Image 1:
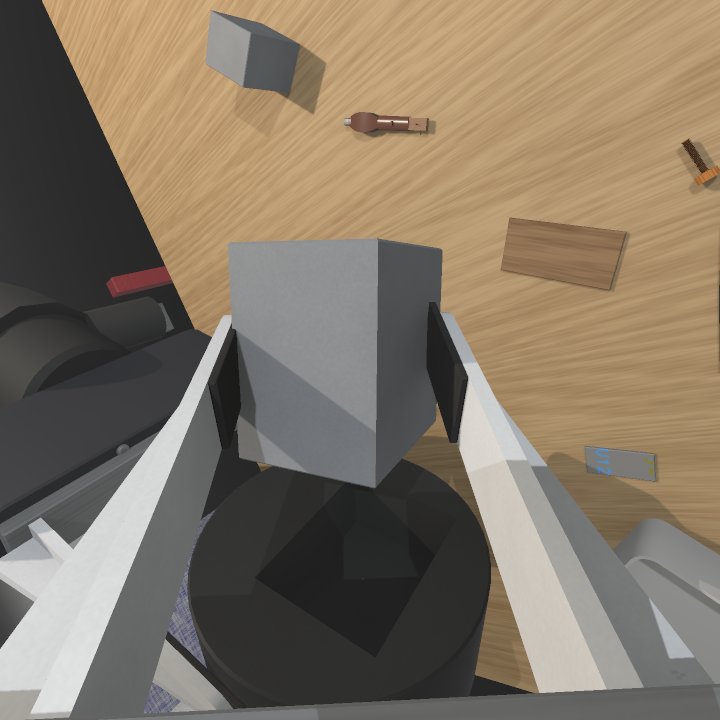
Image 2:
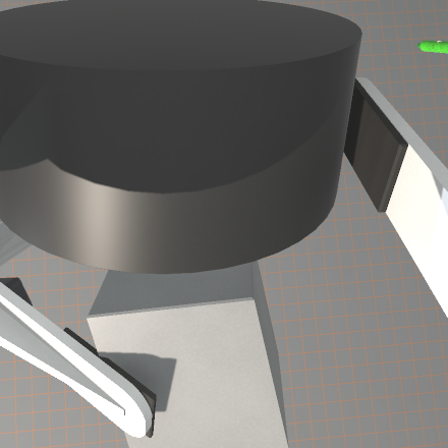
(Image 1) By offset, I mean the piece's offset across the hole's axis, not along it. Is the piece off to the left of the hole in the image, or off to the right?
It's off to the left.
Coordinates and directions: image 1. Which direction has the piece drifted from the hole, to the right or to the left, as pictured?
It has drifted to the left.
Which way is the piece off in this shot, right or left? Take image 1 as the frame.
It's off to the left.
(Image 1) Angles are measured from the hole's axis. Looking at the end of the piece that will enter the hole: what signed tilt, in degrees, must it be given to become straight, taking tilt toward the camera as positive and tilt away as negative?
-16°
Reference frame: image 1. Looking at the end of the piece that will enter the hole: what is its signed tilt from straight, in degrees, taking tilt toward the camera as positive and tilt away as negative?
16°
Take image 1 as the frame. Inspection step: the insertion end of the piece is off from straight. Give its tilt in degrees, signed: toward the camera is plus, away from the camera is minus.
16°
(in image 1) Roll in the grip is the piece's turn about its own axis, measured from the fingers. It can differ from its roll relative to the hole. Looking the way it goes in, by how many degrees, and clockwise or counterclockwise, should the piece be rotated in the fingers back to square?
It should be rotated 28° counterclockwise back to square.
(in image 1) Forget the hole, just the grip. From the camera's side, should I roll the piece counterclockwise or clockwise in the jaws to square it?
counterclockwise
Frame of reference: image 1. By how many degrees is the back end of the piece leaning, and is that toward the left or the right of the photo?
2°, toward the right.
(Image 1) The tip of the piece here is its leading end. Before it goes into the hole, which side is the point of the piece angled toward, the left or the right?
It's angled toward the left.
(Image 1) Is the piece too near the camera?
No
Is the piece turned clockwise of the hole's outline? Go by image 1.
No.
